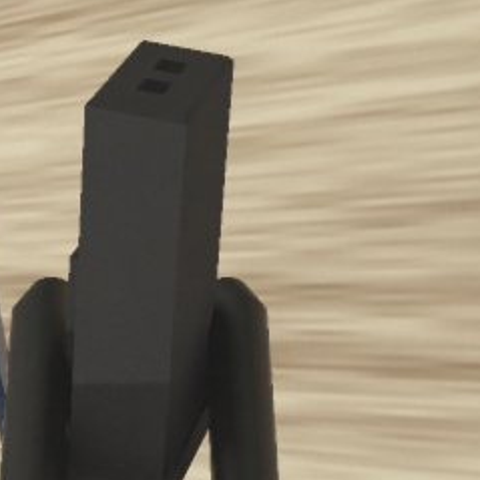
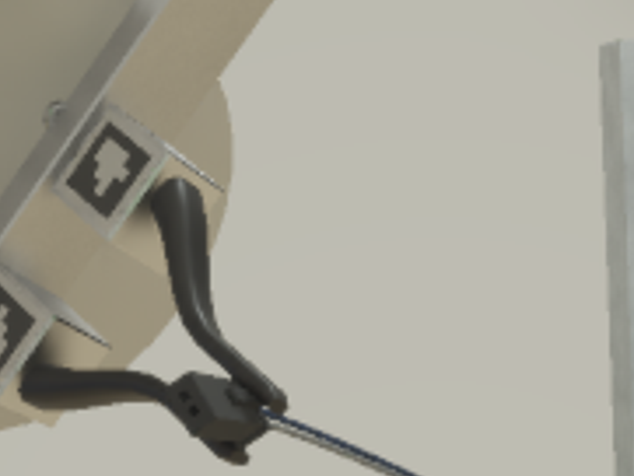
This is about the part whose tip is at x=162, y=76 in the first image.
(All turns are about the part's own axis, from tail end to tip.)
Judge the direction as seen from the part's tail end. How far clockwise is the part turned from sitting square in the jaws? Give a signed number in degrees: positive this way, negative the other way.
-19
